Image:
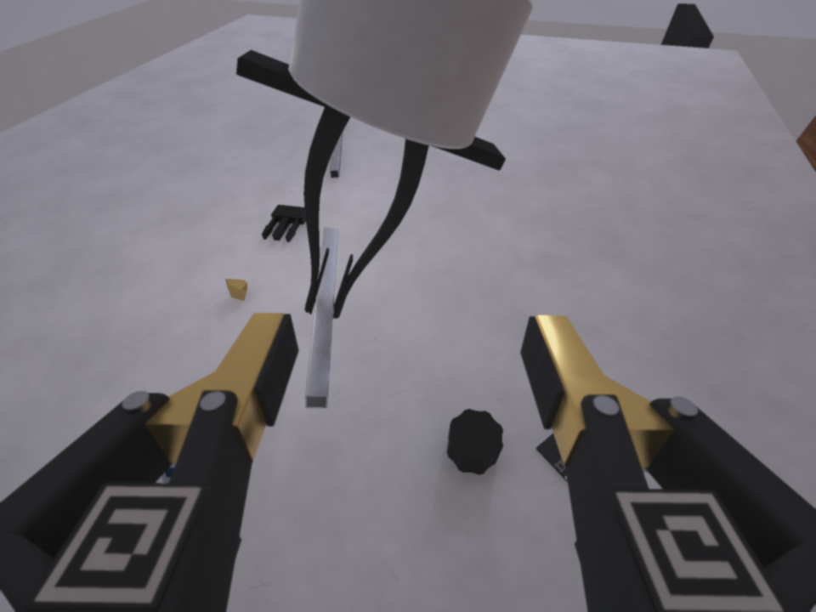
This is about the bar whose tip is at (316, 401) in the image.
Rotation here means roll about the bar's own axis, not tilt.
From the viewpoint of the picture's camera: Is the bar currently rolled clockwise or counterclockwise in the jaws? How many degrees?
11.1° counterclockwise

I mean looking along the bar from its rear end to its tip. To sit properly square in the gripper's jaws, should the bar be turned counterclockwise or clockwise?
counterclockwise

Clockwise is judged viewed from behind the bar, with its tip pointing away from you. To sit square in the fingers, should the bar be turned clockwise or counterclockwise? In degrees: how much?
11.1° counterclockwise
